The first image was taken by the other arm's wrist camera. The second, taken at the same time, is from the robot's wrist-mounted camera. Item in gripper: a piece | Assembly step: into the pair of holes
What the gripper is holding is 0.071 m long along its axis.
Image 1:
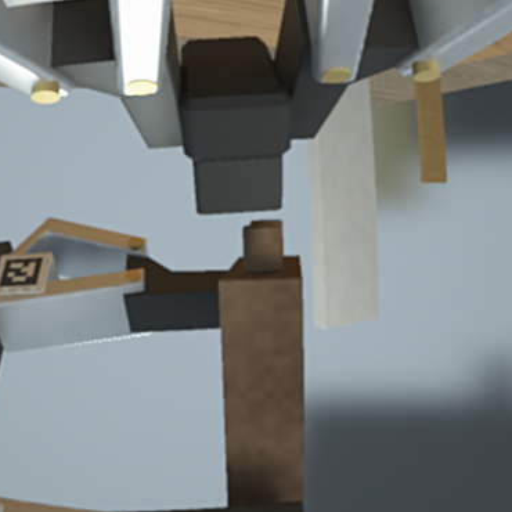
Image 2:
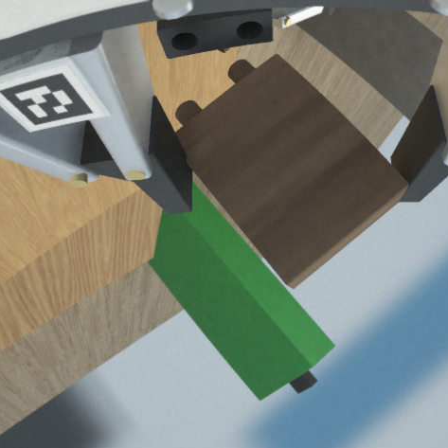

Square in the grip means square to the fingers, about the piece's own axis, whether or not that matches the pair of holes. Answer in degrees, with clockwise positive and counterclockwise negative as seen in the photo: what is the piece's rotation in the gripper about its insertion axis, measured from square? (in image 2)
-9.1°
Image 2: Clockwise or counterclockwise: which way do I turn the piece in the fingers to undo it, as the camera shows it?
clockwise
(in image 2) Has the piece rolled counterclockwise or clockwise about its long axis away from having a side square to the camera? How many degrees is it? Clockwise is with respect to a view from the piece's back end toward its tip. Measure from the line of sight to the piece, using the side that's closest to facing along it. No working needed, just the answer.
8.0° clockwise
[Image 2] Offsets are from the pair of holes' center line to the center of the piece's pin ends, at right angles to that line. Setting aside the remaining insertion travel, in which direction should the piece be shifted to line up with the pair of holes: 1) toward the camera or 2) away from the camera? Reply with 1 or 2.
1
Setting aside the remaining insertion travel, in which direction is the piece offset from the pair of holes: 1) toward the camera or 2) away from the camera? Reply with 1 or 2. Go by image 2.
2
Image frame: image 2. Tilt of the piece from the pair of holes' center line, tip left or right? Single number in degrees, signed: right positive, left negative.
-29.7
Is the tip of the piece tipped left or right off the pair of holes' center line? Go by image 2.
Left
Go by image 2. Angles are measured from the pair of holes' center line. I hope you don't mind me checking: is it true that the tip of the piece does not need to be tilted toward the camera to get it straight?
No
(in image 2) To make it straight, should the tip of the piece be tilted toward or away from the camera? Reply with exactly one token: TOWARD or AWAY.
TOWARD
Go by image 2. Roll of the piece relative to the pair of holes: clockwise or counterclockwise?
Counterclockwise
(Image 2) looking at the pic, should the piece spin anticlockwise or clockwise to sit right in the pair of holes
clockwise
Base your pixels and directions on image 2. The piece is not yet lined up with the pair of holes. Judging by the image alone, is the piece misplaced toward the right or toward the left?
Toward the left
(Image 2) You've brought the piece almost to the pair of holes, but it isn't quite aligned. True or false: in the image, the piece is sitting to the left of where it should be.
True
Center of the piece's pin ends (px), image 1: (263, 222)
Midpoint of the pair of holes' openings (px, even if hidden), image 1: (232, 166)
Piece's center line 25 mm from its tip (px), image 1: (267, 322)
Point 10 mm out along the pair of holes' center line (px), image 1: (234, 205)
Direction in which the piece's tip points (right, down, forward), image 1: [-0.04, -1.00, -0.09]
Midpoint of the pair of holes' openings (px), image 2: (216, 35)
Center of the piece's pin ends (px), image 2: (210, 88)
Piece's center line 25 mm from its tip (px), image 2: (254, 133)
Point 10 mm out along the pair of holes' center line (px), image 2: (219, 55)
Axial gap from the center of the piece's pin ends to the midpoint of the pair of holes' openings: 0.0182 m
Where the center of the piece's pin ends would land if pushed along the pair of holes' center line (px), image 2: (206, 50)
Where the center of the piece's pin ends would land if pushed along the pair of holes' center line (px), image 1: (263, 154)
